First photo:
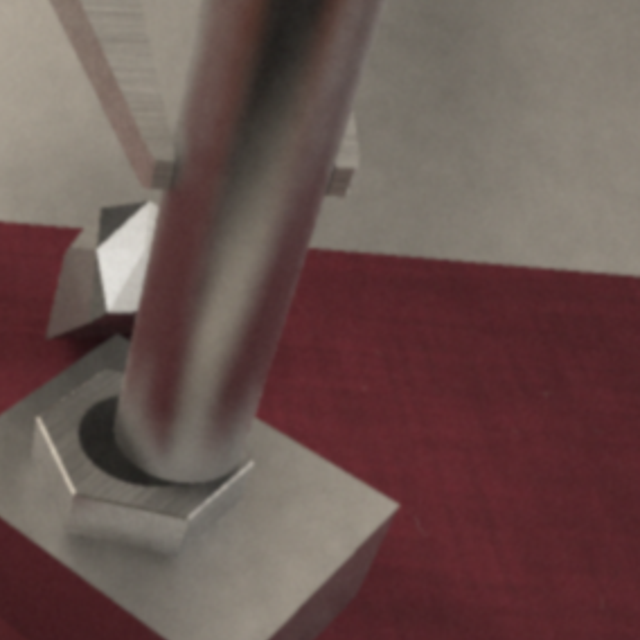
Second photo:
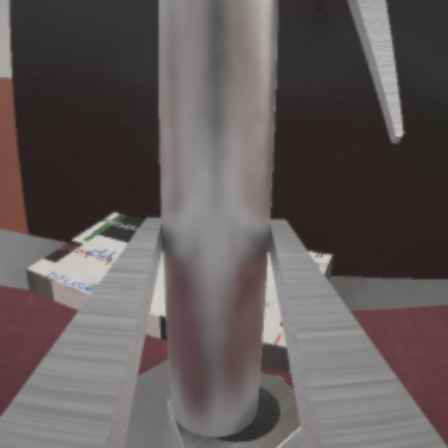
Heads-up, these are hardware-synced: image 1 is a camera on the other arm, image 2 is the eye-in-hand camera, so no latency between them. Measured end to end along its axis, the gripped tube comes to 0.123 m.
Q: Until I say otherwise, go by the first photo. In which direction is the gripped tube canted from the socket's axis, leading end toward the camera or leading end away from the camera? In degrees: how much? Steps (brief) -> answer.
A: Leading end at (178, 435)
50 mm back along its center line: (235, 216)
If it were straight, that would be at (237, 217)
The difference has a component of 0.3 px toward the camera
At about 3.36 px/mm, that's 0.3 / 3.36 = 0.1 mm
Its upper end leans asin(0.1 / 50) = 0° that way
Answer: 0 degrees

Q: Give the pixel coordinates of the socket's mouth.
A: (144, 438)

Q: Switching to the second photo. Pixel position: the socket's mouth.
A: (236, 410)

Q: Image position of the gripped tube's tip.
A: (214, 405)

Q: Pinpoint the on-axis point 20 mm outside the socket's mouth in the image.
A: (238, 363)

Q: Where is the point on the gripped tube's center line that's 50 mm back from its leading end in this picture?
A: (215, 267)

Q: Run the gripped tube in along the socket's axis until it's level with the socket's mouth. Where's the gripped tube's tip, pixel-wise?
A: (214, 409)

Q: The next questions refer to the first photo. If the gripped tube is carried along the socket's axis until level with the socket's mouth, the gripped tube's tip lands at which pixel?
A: (177, 441)

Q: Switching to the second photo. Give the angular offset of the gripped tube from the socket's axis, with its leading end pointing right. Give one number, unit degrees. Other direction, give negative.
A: 0
